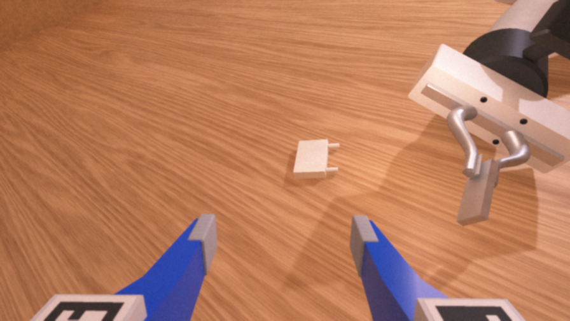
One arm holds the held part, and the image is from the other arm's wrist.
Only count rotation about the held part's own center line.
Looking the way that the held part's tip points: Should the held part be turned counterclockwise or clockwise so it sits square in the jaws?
clockwise
